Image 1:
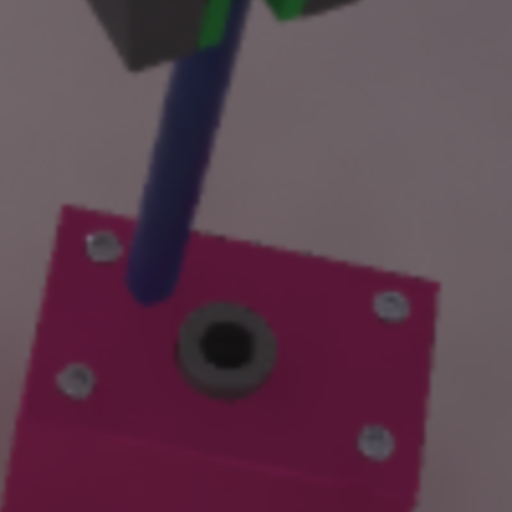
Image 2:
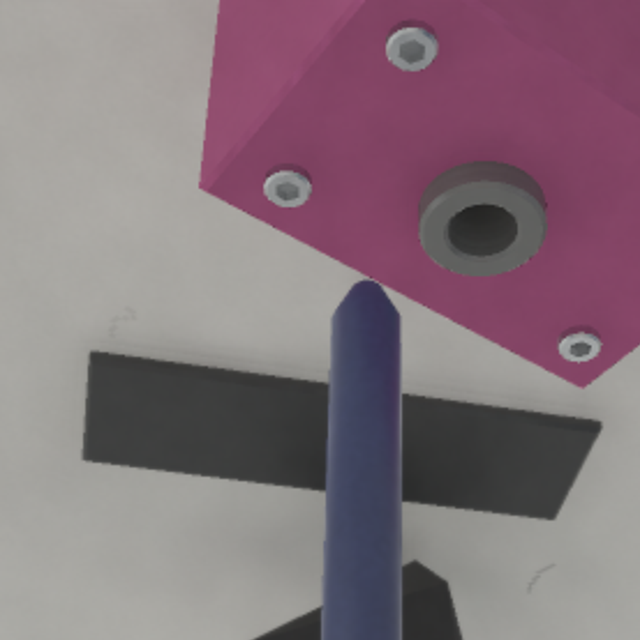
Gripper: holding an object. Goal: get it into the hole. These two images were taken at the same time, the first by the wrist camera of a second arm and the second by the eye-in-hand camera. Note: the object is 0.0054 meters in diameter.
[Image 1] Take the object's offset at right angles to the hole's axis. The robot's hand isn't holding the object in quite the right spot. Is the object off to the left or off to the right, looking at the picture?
It's off to the left.

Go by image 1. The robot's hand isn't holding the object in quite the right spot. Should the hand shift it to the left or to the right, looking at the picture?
It should shift it to the right.

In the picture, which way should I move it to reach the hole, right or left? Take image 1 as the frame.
right

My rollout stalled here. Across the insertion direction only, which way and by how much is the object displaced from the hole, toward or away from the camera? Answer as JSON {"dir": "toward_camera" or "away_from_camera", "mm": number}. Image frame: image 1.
{"dir": "toward_camera", "mm": 3.7}
